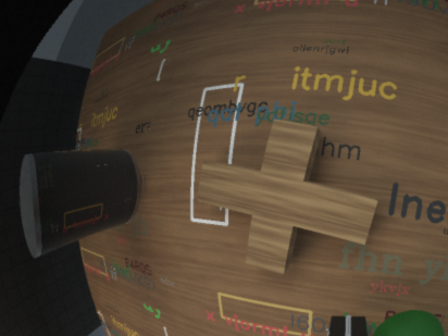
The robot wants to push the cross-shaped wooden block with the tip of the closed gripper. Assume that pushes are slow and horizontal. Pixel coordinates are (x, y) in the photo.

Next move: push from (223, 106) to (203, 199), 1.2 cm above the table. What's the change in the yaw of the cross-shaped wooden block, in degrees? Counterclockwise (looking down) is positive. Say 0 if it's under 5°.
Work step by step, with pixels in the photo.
In the photo, it goes mostly down.
The center of mass is at (280, 197).
The push's line passes left of the center of mass.
Pushing down, left of the center of mass, turns it counterclockwise.
Answer: 27
